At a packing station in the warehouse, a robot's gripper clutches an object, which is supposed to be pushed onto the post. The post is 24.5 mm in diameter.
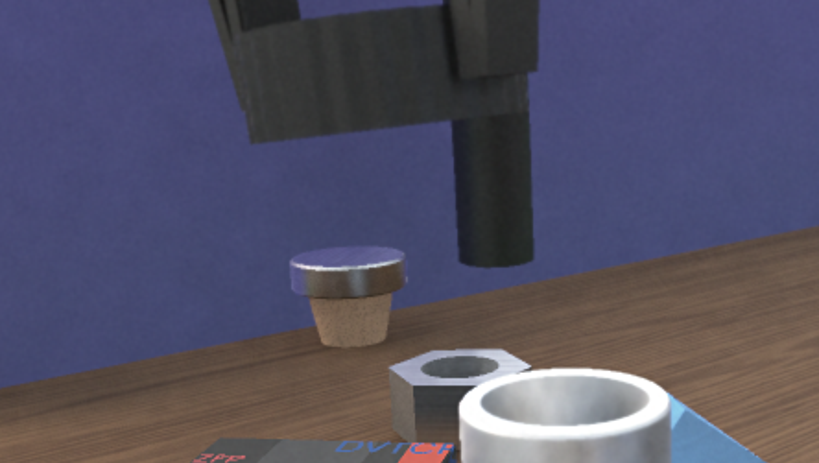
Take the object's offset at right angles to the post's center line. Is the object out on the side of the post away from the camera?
Yes
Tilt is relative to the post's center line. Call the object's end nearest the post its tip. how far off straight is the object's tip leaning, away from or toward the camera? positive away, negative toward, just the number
-4°
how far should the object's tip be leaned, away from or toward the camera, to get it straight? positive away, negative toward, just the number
+4°
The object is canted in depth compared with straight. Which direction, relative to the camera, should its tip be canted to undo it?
Away from the camera
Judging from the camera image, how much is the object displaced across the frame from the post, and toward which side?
18.8 mm toward the left
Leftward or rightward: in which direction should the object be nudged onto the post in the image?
Rightward
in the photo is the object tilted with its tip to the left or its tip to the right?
right
